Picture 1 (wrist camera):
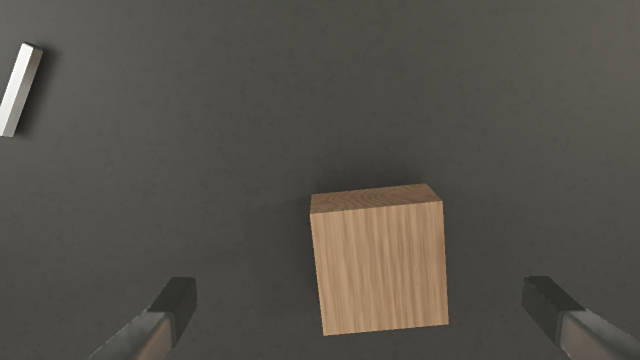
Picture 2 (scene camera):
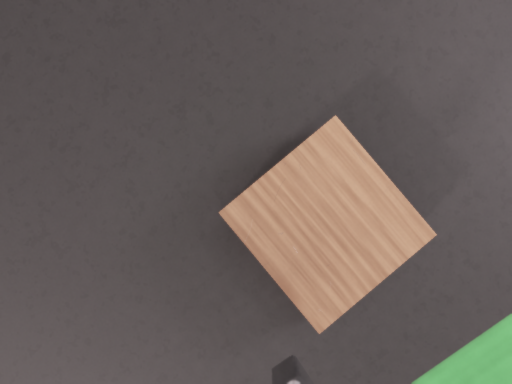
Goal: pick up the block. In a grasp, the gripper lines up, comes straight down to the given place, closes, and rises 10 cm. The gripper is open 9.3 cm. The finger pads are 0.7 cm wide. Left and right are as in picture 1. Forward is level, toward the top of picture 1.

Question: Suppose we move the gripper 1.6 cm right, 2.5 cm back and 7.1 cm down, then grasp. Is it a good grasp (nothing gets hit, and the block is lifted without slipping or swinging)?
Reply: Yes

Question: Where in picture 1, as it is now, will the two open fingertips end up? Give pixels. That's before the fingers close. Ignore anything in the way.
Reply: (278, 271) and (486, 270)

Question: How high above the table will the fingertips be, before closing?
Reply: 2.8 cm

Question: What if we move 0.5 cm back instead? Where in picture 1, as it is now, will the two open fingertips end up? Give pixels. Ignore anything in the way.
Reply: (198, 306) and (520, 305)

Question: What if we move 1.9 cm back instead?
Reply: (201, 350) and (516, 350)

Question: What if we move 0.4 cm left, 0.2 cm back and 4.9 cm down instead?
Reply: (221, 241) and (460, 240)

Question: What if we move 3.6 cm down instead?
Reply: (223, 247) and (480, 246)

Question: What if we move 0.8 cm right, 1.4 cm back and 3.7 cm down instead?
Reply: (248, 283) and (500, 282)

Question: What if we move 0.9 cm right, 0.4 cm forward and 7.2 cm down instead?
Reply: (261, 209) and (475, 208)

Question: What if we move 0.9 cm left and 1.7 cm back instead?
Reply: (169, 345) and (484, 344)
